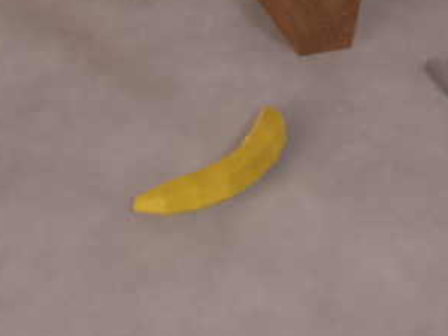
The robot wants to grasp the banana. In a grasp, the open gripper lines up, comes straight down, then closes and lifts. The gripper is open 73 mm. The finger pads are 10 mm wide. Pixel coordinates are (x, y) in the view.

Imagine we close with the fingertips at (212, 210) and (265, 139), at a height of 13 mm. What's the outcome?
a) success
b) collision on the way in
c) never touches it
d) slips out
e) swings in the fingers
b
